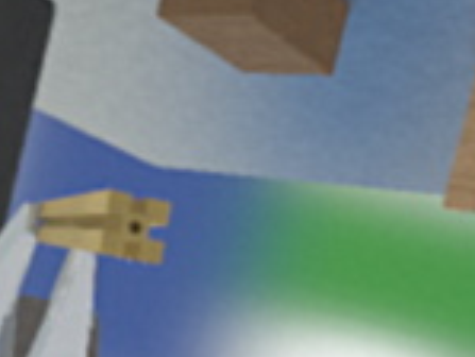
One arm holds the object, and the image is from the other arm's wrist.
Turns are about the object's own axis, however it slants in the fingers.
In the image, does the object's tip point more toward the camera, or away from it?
Toward

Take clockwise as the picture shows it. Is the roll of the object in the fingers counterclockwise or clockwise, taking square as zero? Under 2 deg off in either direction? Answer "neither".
Counterclockwise

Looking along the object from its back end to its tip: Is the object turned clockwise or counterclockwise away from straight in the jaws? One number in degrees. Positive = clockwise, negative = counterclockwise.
5

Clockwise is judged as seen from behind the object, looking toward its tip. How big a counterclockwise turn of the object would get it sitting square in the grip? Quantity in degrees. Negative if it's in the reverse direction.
5
